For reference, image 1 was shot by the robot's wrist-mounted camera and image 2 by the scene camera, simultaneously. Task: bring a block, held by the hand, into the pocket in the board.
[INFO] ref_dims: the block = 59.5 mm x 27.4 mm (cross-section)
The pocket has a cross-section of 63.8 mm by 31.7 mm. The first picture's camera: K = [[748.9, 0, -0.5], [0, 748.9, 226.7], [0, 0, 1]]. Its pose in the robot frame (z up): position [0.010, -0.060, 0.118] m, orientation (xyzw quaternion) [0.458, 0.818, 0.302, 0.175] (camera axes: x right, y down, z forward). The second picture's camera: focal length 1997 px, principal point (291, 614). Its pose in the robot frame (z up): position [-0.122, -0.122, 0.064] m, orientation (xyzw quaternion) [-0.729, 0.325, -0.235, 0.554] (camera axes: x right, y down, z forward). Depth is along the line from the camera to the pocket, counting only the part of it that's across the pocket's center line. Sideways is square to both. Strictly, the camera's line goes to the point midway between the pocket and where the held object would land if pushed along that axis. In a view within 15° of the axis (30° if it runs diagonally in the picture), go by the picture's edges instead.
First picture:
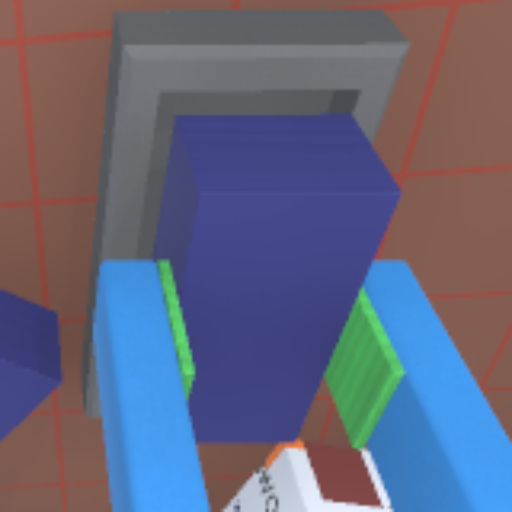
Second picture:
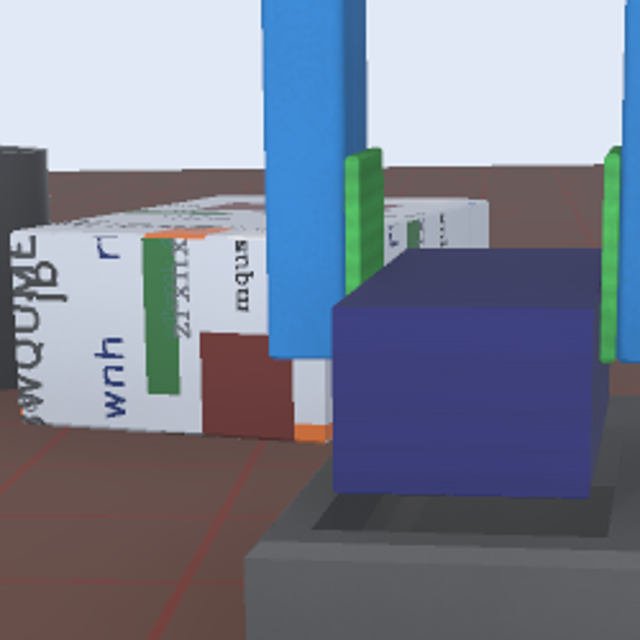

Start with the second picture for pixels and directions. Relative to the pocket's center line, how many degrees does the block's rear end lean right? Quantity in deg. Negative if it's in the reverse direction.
0
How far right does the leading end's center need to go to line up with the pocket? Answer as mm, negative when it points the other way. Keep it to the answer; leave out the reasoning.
0.0
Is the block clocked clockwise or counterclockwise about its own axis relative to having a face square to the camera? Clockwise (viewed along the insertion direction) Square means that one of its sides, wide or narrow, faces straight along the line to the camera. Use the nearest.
clockwise
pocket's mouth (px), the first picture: (223, 240)
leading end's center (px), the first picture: (227, 254)
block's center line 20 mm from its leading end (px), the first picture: (254, 337)
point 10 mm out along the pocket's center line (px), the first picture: (235, 278)
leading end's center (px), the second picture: (485, 442)
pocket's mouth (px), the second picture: (485, 471)
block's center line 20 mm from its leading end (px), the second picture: (487, 276)
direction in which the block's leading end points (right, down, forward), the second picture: [0.02, 0.96, 0.28]
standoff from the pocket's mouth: 3.7 mm
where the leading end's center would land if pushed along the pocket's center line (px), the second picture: (485, 471)
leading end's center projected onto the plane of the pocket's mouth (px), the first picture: (223, 240)
